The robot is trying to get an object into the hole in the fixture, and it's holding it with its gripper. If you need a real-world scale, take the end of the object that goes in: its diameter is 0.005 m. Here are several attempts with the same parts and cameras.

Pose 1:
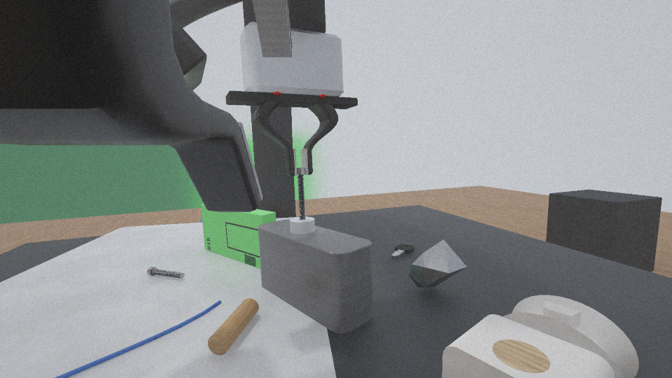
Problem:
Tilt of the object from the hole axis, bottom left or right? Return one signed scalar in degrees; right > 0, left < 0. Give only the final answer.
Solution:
0
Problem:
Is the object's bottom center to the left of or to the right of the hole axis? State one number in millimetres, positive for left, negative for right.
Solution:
0

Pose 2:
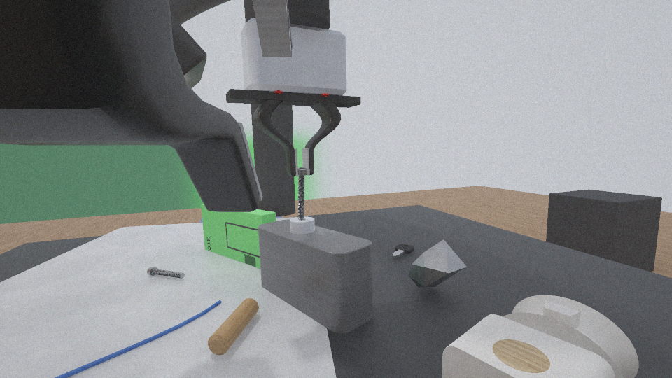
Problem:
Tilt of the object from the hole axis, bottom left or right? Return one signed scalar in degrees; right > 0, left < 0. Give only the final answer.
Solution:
-3
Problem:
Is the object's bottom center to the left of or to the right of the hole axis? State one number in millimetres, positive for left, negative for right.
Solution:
1

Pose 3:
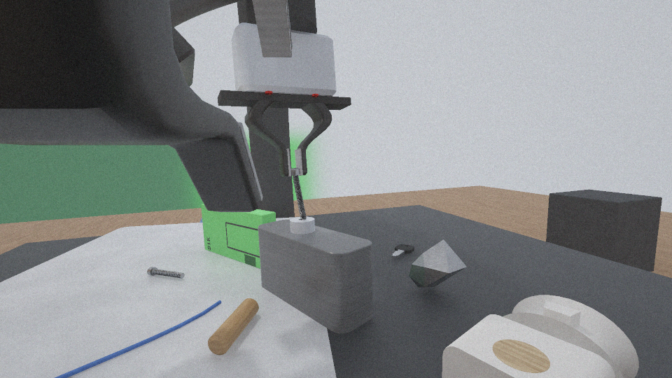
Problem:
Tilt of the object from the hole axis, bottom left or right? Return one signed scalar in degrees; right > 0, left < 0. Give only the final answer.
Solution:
8
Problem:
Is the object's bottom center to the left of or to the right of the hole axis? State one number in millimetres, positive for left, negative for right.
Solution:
-1

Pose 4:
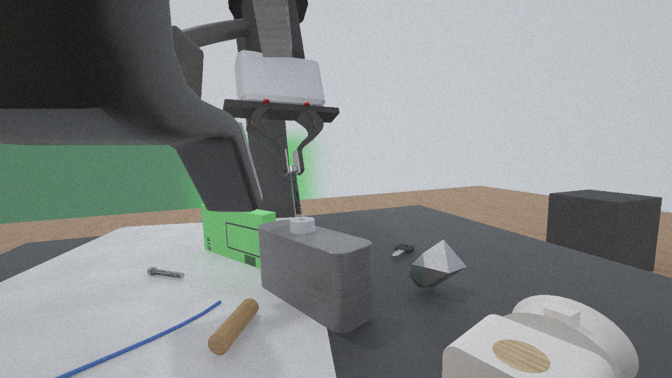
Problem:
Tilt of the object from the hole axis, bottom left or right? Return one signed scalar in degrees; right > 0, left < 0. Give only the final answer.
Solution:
5
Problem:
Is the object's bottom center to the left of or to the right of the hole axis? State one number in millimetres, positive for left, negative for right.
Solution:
2

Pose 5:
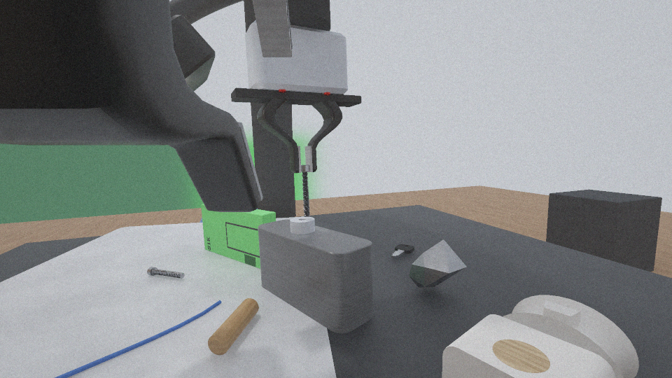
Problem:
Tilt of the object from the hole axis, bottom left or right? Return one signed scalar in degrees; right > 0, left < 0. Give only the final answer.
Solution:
1
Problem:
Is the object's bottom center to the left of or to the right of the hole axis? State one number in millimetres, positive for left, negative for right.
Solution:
-4

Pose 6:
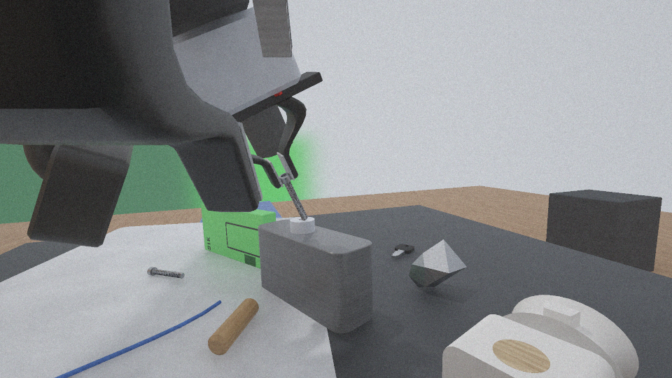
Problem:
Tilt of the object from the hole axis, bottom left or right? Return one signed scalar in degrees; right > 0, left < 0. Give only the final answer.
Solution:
20
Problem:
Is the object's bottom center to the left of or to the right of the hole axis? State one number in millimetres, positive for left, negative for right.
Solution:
-2

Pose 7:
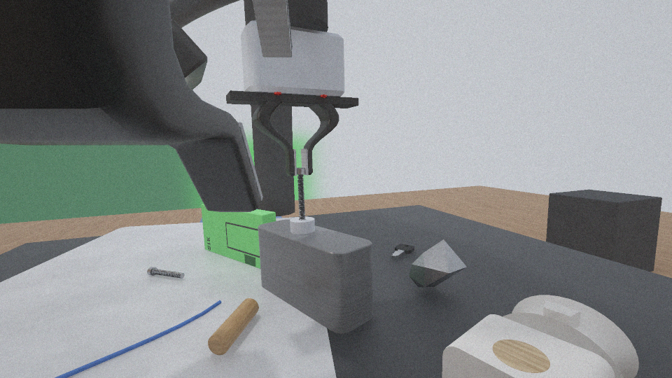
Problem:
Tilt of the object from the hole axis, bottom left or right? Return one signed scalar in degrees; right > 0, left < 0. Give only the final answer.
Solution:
0
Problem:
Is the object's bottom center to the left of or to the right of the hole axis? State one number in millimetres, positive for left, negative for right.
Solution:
0

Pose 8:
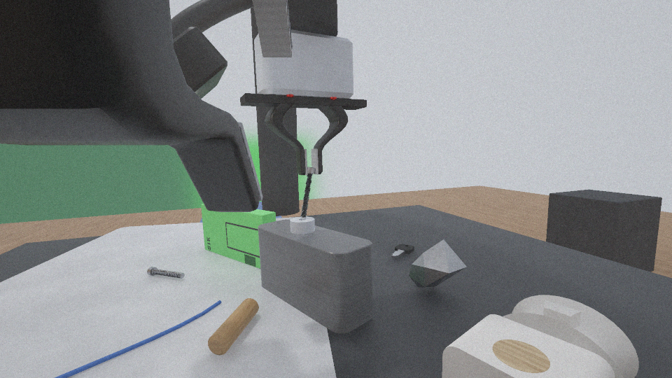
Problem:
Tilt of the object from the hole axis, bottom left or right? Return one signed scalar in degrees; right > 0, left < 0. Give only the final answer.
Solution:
-11
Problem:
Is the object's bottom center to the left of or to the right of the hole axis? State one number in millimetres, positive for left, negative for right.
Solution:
-1
